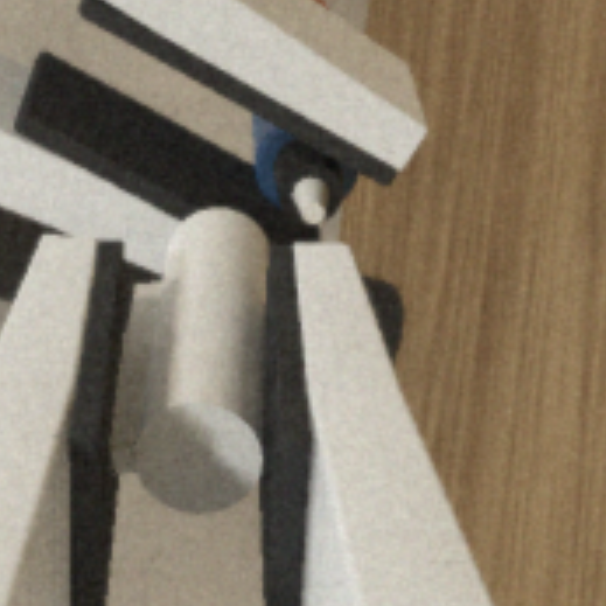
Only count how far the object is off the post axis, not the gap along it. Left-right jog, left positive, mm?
-9 mm

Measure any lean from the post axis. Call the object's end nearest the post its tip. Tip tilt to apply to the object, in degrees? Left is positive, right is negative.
+2°

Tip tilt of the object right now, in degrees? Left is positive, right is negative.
-2°

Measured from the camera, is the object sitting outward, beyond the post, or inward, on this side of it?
Outward

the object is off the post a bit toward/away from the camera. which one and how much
away, 3 mm

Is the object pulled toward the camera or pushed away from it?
pushed
